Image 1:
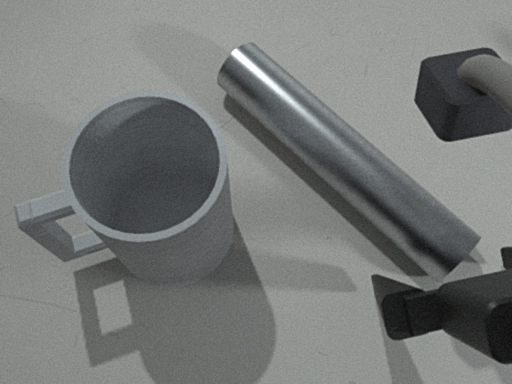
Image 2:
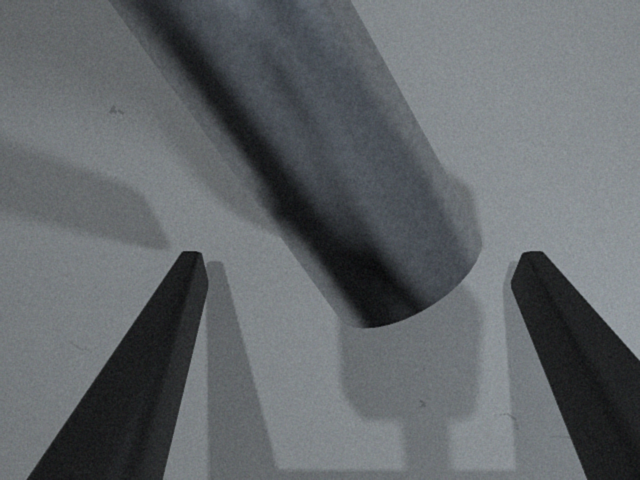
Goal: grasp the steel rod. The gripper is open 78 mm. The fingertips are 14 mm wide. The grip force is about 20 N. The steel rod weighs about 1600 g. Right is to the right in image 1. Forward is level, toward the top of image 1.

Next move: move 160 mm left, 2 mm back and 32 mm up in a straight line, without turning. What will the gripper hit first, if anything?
The steel rod
